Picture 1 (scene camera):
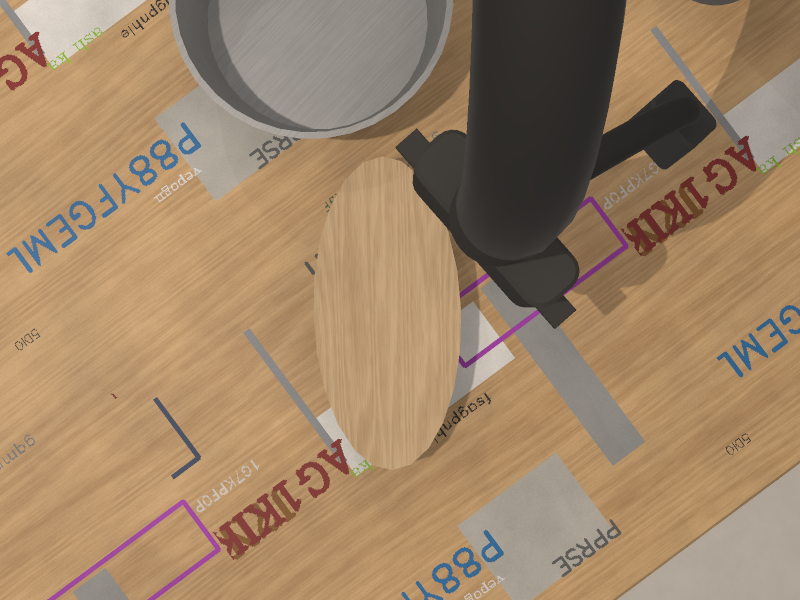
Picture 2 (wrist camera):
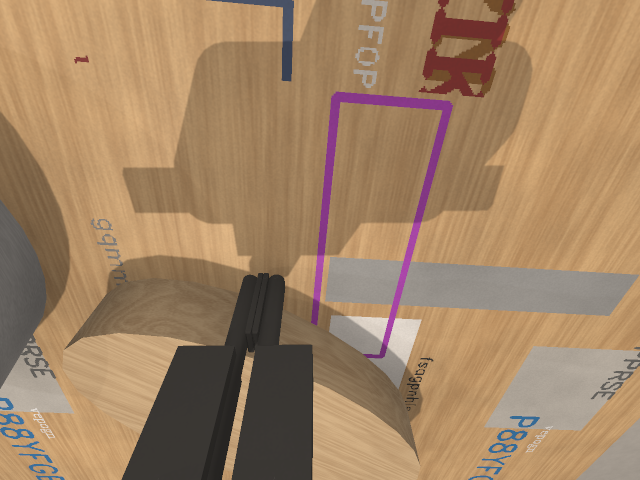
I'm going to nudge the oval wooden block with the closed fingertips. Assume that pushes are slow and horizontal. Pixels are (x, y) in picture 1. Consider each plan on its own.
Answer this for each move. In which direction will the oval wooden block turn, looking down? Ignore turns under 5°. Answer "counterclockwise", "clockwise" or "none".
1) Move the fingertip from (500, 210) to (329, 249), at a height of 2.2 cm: counterclockwise
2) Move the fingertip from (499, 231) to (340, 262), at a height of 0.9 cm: counterclockwise
